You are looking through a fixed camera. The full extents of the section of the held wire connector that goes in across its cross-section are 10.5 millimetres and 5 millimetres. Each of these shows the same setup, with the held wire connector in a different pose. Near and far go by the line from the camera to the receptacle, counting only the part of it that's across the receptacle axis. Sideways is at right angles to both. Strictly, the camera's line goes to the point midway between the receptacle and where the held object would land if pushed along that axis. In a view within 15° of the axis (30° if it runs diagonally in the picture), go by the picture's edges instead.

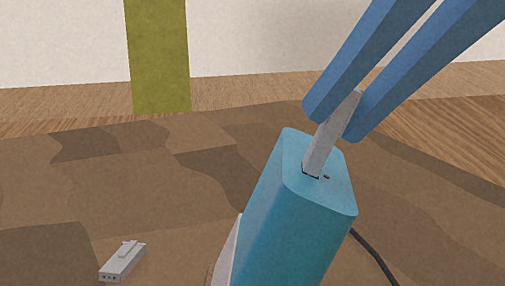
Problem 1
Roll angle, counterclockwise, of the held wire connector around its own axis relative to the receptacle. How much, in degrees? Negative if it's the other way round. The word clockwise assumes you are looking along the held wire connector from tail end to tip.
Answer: 0
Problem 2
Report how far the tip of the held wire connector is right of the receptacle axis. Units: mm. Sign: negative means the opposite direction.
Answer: -0.3
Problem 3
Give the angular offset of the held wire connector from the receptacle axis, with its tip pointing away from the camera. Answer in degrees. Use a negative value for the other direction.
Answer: 0
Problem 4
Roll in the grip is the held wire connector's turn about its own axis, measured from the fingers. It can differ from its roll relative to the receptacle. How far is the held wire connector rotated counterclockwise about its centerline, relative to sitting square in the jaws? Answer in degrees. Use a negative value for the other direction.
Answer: -26
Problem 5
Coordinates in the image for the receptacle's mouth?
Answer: [309, 170]
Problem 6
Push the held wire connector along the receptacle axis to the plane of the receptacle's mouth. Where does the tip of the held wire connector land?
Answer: [308, 169]
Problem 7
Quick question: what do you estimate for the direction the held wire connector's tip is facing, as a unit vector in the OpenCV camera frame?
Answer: [-0.36, 0.86, 0.36]

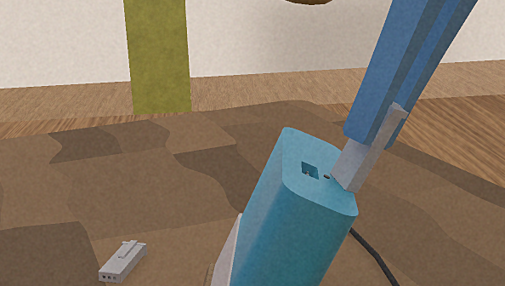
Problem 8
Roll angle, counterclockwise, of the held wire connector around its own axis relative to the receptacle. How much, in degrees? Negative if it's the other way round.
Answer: +28
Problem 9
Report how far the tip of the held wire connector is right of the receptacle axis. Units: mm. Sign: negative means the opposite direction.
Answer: +10.9
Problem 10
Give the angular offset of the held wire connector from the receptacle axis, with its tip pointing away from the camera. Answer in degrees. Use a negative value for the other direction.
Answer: +1
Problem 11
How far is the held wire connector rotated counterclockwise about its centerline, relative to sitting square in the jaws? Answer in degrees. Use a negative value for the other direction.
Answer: -23
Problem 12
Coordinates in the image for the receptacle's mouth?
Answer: [309, 170]
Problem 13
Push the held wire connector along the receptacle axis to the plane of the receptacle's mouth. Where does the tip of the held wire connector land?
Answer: [342, 184]
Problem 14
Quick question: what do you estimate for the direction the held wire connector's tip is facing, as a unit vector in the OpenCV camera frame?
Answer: [-0.39, 0.84, 0.39]

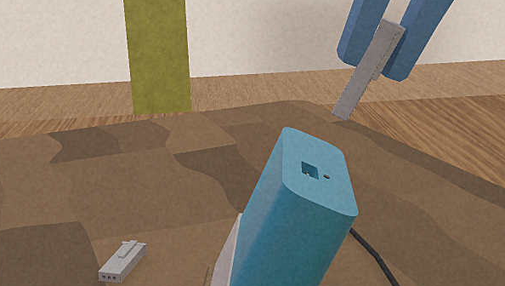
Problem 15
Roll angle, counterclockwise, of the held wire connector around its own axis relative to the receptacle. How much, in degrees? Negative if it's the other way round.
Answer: -13
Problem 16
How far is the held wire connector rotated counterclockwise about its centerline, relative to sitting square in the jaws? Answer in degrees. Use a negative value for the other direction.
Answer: -24
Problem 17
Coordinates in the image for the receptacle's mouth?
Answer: [309, 170]
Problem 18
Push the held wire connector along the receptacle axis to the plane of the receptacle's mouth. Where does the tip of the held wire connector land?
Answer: [308, 178]
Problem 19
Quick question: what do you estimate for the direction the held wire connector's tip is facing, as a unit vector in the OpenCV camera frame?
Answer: [-0.40, 0.84, 0.36]

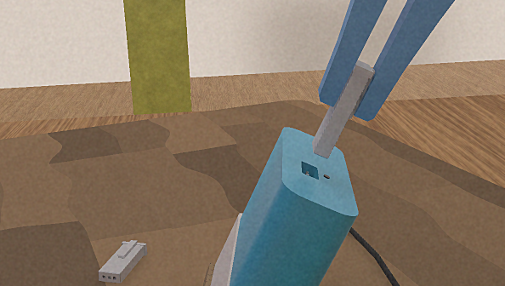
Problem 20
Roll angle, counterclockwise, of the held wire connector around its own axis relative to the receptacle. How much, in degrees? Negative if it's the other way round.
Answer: 0
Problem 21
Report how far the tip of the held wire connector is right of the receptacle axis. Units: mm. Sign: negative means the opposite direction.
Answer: 0.0
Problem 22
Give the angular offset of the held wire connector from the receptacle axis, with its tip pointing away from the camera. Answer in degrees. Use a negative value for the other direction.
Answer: 0
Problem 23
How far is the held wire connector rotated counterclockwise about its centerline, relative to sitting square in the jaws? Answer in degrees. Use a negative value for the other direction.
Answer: 0
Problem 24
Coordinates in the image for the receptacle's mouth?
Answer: [309, 170]
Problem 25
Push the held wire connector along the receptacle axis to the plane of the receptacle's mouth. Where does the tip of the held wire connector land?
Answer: [309, 170]
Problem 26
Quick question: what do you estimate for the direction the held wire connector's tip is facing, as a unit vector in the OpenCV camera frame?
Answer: [-0.36, 0.86, 0.36]
